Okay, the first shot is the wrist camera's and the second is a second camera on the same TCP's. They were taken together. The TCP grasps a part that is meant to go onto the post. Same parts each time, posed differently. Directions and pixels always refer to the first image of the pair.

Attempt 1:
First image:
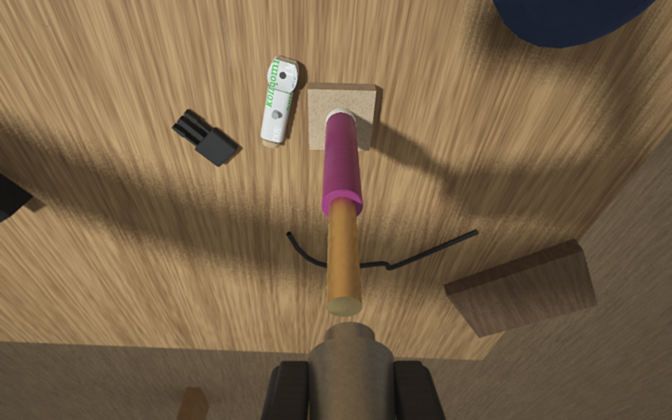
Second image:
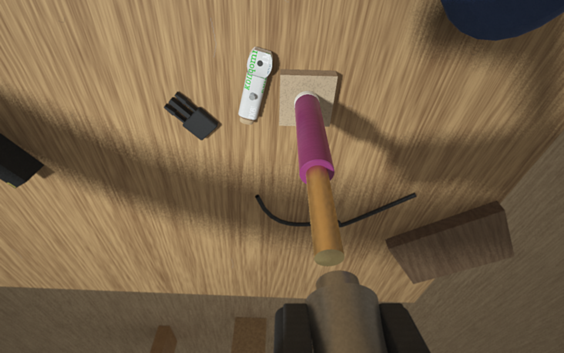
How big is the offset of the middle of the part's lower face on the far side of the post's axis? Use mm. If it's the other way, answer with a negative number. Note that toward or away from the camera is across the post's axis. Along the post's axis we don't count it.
0
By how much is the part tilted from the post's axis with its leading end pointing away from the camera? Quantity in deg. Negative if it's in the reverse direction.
6

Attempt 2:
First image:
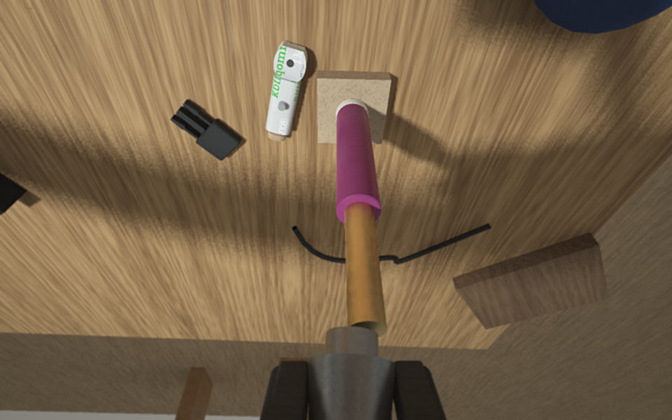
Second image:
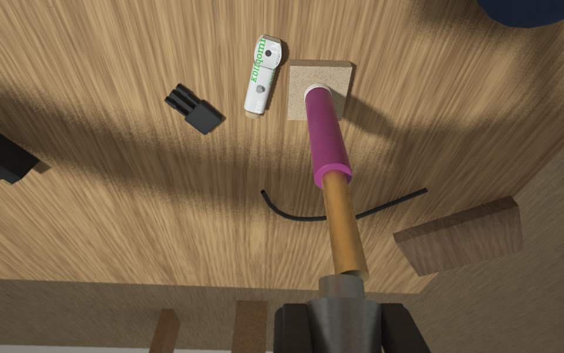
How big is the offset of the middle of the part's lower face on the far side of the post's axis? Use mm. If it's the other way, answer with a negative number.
-2
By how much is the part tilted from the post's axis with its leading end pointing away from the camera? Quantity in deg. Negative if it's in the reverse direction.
-10

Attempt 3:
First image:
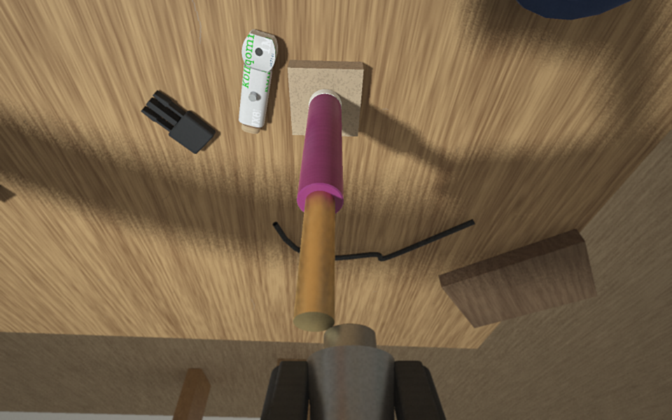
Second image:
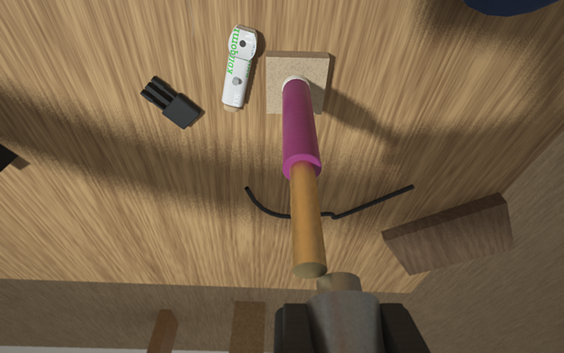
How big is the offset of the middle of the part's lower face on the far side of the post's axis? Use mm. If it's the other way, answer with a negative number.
8
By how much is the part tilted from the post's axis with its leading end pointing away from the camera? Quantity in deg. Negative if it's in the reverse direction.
-2
